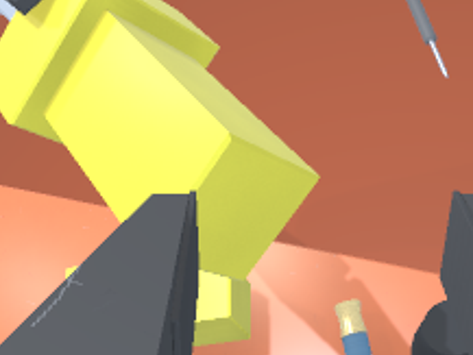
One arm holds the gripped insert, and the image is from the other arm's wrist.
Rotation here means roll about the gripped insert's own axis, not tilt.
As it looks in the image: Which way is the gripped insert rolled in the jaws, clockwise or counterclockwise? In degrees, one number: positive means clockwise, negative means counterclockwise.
-20
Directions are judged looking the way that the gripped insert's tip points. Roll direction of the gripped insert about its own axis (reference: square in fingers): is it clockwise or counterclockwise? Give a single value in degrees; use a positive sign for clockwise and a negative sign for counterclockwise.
20
